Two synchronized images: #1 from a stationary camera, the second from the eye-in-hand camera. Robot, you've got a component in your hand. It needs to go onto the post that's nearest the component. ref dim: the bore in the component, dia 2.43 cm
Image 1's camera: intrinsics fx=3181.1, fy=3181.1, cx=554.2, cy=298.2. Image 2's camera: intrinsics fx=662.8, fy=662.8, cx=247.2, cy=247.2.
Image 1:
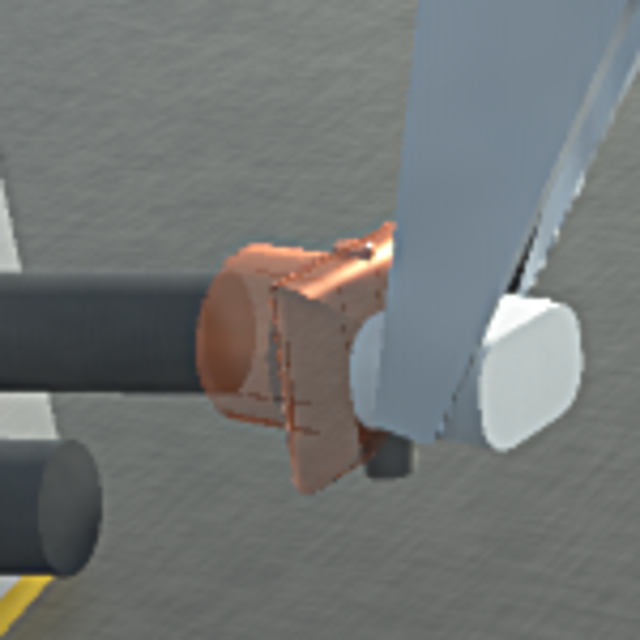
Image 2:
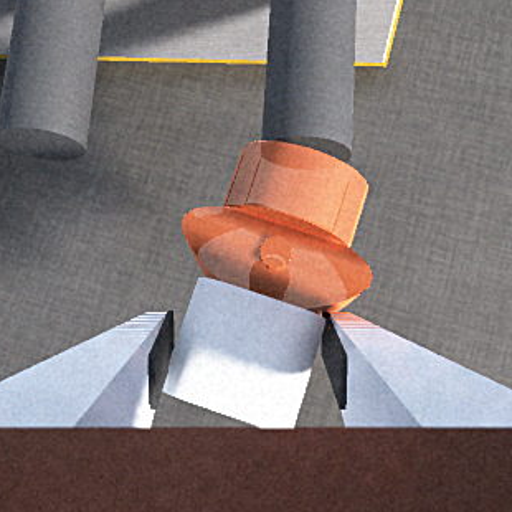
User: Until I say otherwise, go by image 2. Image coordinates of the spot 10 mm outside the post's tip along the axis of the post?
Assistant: (304, 190)

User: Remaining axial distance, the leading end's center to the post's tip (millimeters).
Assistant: 4.5 mm

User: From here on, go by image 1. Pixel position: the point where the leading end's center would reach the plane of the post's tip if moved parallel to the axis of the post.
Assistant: (230, 333)

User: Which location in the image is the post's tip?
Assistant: (230, 333)

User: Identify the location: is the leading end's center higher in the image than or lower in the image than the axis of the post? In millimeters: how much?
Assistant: 0.0 mm

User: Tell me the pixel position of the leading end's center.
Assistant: (251, 333)

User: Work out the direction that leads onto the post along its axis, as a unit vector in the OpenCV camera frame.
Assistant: [-0.95, 0.00, 0.32]

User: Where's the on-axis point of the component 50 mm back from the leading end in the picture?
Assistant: (464, 365)

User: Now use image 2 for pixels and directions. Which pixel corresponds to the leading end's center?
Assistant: (304, 170)

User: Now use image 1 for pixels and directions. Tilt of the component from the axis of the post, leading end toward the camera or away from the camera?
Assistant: away

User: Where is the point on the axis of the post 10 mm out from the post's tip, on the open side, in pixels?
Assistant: (277, 333)

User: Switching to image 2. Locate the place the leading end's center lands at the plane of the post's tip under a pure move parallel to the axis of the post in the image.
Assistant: (305, 154)

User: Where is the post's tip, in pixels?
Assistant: (305, 154)

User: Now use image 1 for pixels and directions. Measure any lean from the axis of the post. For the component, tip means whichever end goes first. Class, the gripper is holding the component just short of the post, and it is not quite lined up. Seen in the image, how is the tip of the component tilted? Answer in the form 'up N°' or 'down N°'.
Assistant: up 7°
